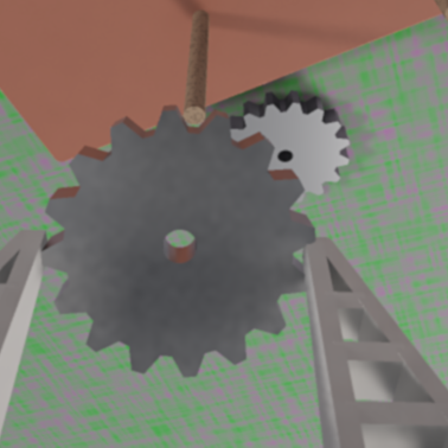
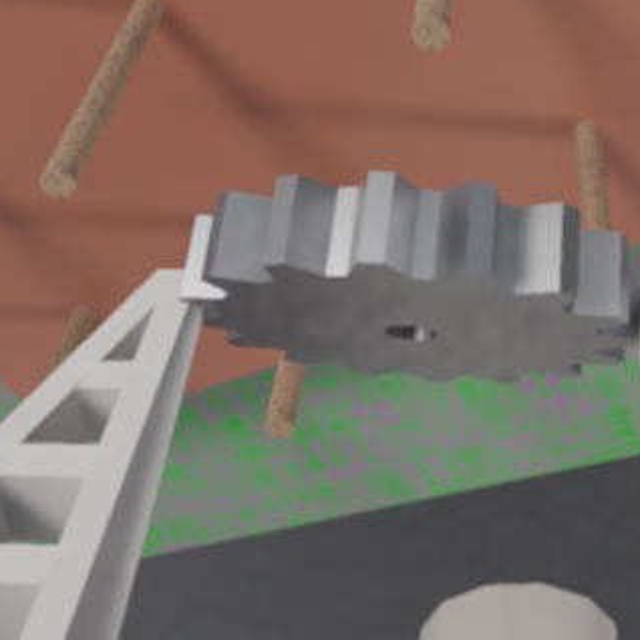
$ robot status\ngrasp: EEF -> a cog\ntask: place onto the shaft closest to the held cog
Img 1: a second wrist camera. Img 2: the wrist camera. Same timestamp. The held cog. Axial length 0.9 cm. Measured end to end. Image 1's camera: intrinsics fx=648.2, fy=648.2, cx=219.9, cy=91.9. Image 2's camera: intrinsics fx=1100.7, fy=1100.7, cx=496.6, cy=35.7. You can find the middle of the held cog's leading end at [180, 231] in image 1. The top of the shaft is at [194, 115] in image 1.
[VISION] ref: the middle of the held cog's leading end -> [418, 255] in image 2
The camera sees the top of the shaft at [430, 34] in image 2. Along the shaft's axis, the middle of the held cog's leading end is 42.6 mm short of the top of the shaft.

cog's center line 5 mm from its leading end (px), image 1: [179, 239]
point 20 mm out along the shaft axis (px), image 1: [190, 166]
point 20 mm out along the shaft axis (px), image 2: [422, 117]
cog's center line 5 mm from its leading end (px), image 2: [414, 298]
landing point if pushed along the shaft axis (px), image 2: [438, 47]
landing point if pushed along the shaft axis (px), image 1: [190, 108]
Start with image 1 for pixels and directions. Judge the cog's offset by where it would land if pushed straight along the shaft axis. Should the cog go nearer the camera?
No
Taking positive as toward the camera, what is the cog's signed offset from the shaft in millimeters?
+2.2 mm
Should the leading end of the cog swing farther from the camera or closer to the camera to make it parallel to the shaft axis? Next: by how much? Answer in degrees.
closer, 28°
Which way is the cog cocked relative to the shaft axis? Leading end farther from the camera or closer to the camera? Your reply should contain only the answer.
farther
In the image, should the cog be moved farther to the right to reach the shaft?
Yes
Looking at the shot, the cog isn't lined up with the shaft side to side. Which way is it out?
Left
